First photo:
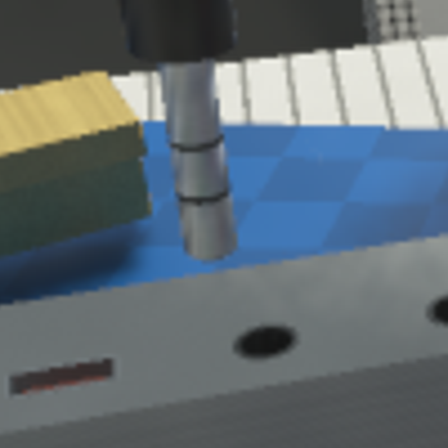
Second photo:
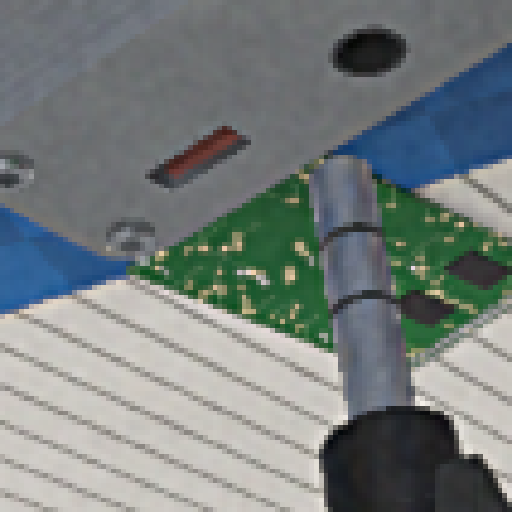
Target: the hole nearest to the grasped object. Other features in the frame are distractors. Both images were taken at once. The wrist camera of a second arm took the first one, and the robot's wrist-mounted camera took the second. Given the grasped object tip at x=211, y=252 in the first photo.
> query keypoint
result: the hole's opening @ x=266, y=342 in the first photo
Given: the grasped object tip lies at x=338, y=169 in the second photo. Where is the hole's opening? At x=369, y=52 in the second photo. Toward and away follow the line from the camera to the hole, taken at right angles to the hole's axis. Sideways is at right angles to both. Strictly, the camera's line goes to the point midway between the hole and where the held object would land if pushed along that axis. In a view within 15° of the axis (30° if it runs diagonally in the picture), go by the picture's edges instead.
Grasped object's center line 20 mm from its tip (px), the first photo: x=192, y=115
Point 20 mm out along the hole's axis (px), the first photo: x=241, y=212
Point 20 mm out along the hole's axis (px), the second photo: x=392, y=209
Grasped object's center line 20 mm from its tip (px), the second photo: x=369, y=343
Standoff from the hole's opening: 14 mm
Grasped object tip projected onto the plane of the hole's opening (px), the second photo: x=325, y=64
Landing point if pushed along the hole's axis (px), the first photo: x=229, y=340
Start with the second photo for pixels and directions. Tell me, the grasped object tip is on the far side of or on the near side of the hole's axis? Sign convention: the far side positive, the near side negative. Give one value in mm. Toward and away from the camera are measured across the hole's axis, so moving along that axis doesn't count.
1
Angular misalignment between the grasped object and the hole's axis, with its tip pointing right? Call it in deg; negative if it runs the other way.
-3
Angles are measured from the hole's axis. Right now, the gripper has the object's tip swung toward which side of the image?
Left
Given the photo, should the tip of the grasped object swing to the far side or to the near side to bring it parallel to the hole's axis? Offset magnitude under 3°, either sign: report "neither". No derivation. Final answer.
neither
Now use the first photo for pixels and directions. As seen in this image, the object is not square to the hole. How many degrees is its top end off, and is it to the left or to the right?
3 degrees, to the right
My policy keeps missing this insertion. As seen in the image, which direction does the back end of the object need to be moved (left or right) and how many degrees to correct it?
Left, 3 degrees
